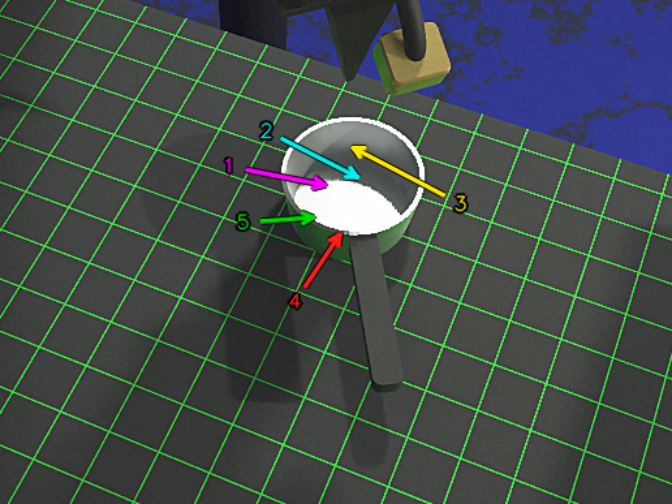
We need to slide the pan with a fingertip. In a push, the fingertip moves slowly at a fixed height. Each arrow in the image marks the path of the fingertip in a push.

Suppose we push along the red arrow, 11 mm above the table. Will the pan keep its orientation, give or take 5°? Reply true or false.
true
